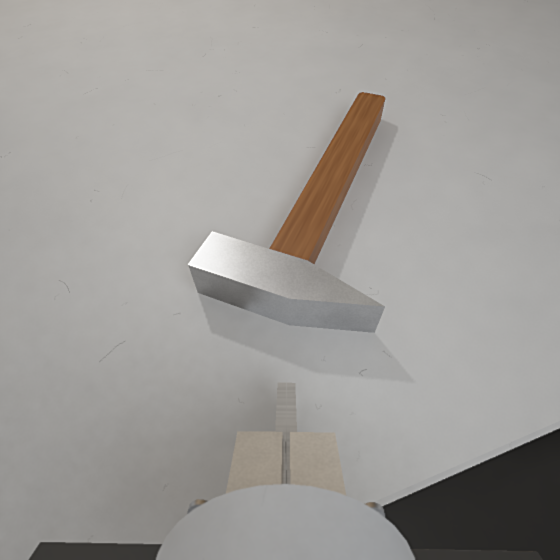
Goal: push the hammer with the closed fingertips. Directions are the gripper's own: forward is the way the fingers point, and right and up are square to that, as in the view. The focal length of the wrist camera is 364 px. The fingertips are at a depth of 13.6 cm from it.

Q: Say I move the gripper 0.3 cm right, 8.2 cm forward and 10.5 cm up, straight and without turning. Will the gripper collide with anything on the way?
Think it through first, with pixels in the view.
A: Path of the gripper's tip: (286, 405) to (294, 126)
Height above the table: 1.2 cm to 4.9 cm
After 4.5 cm, a finger hits the hammer at (295, 298).
Answer: Yes
